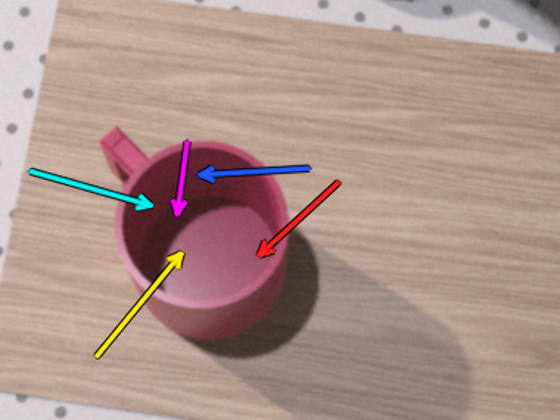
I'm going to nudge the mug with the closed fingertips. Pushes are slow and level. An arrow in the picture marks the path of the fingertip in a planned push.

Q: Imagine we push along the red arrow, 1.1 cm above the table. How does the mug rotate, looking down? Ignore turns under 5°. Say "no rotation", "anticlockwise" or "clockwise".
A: clockwise
